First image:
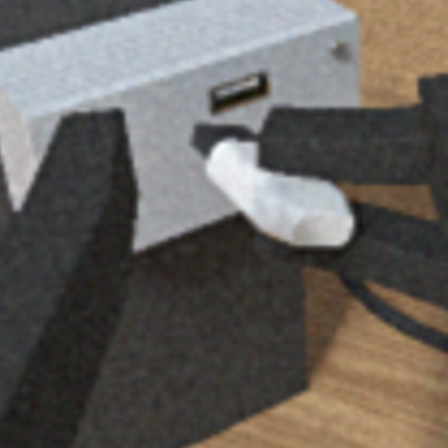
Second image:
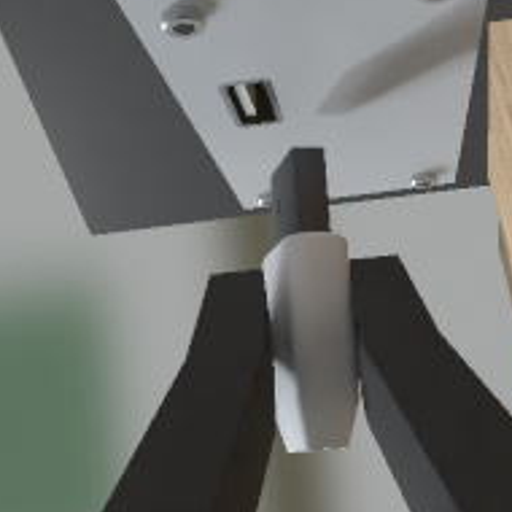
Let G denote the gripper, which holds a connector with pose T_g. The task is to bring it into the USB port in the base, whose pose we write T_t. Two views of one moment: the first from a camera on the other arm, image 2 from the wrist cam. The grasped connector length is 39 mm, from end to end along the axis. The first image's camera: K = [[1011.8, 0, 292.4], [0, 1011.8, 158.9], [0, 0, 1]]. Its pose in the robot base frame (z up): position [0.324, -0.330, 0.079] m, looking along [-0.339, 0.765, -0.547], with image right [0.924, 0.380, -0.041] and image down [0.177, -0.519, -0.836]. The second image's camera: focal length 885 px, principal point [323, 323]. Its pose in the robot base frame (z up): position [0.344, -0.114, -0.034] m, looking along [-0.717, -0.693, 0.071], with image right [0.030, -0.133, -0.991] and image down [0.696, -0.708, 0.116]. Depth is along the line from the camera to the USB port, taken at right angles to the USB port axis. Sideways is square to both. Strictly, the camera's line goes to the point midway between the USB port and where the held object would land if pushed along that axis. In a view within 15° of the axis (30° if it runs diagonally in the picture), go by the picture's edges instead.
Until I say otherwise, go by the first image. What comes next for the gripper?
Swing the connector's rear end 2° away from the camera, pivoting on its leading end. Turn it 22° counterclockwise, as seen from its rear end. Shift the connector 8.9 mm up in the image and 1.4 mm away from the camera. Then guide it straight in.

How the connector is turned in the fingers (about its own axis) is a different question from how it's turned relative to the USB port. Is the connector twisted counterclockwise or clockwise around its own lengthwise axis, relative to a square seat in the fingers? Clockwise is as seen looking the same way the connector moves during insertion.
Clockwise

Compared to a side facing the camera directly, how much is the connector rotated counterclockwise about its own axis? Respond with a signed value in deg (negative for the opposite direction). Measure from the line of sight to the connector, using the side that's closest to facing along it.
+33
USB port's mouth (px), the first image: [240, 93]
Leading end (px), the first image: [219, 134]
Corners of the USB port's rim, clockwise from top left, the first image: [211, 91], [265, 73], [267, 94], [213, 112]
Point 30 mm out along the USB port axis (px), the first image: [320, 160]
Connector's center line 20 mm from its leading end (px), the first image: [268, 179]
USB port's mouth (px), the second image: [252, 104]
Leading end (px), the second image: [296, 161]
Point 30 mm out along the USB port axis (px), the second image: [274, 334]
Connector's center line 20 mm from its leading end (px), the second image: [306, 306]
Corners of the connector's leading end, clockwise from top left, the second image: [291, 145], [324, 146], [300, 176], [269, 175]
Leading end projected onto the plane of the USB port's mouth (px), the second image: [292, 124]
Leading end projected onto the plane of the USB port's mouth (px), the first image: [206, 122]
